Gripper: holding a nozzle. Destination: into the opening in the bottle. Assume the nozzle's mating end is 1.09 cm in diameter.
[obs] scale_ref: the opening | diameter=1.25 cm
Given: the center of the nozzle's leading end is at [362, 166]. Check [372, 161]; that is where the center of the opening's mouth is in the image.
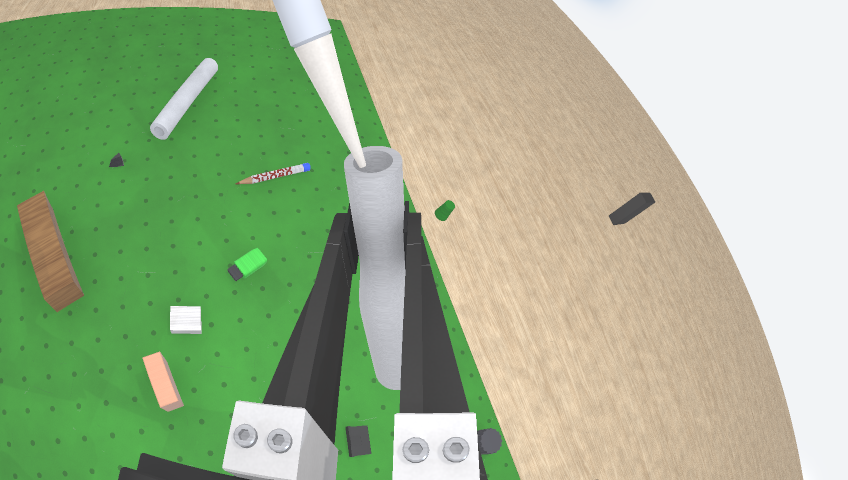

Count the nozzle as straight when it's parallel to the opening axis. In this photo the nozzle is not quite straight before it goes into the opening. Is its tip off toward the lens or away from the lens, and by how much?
Toward the lens, 13°

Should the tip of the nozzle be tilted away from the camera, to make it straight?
Yes

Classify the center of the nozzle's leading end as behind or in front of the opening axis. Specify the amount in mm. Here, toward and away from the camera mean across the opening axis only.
3.9 mm in front

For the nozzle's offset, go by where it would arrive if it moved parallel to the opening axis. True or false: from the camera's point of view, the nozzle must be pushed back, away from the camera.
True

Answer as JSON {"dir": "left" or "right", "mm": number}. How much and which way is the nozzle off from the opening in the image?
{"dir": "left", "mm": 3.2}

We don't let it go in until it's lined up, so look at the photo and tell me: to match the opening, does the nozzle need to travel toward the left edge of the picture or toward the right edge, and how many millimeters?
Toward the right edge, 3.2 mm

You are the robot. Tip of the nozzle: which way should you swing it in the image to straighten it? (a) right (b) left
b

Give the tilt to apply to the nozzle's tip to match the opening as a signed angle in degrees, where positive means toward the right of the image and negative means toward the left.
-15°
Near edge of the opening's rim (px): [374, 172]
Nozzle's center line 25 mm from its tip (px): [331, 89]
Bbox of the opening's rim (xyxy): [353, 150, 392, 172]
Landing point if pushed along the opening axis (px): [363, 169]
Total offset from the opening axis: 5.1 mm
